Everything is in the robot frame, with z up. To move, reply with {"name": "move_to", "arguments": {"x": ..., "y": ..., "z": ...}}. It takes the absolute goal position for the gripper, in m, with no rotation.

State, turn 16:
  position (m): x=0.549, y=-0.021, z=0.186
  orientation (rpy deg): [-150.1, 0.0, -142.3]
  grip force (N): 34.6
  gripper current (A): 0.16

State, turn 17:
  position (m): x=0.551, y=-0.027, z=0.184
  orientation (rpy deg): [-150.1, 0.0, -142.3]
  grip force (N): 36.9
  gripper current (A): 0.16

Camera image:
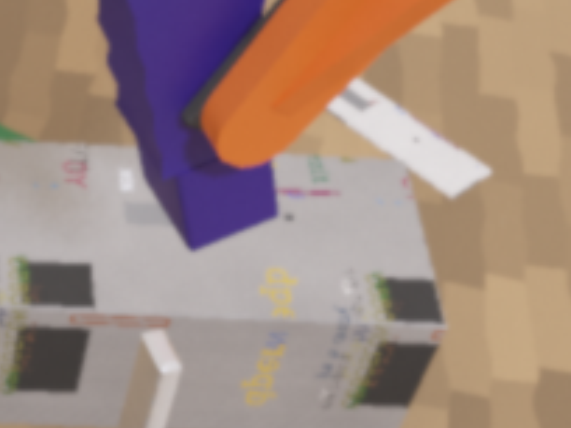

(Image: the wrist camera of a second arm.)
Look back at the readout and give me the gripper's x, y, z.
x=0.551, y=-0.027, z=0.184
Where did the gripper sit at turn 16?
x=0.549, y=-0.021, z=0.186
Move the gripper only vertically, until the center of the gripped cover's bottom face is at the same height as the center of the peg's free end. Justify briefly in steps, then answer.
Now at x=0.551, y=-0.027, z=0.184
Move by x=0.000, y=0.000, z=-0.026
x: 0.551 + 0.000 = 0.551
y: -0.027 + 0.000 = -0.027
z: 0.184 - 0.026 = 0.158
So: {"name": "move_to", "arguments": {"x": 0.551, "y": -0.027, "z": 0.158}}
